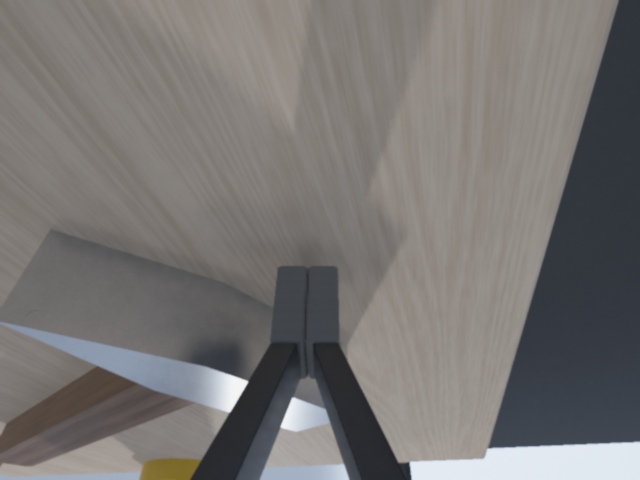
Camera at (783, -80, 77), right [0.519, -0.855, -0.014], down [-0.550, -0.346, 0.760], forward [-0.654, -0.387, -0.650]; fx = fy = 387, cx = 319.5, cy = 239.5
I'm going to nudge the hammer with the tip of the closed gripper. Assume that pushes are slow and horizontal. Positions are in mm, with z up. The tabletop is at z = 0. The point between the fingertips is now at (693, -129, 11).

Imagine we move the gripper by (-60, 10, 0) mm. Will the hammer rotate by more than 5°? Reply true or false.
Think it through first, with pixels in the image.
The push goes from (309, 289) to (212, 352).
In the image, it goes mostly left.
The center of mass is at (210, 363). Projected to the push's height, it's at (212, 352).
The push's line passes through the center of mass.
Pushing left, through the center of mass, slides it with almost no turn.
Answer: false
